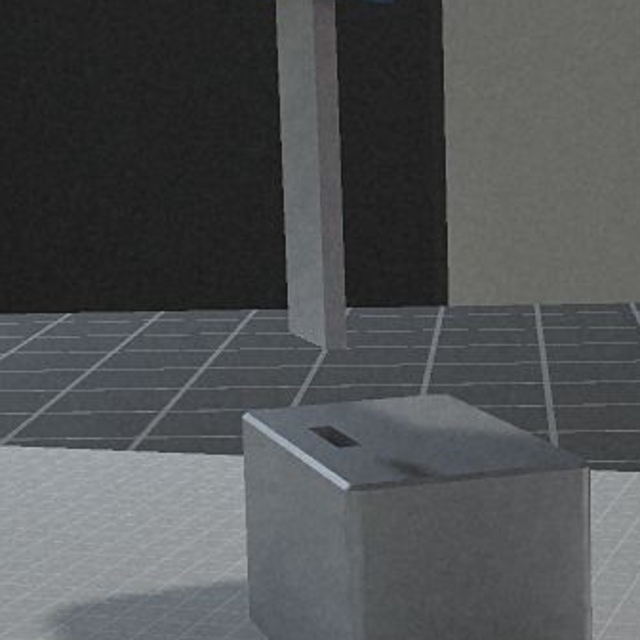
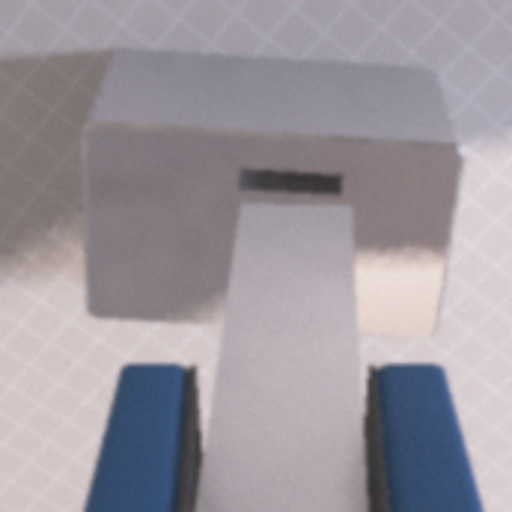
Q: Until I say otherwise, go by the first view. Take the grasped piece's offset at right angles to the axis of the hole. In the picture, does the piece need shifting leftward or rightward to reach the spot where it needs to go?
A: It needs shifting rightward.
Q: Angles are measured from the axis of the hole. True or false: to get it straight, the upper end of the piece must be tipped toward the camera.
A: False
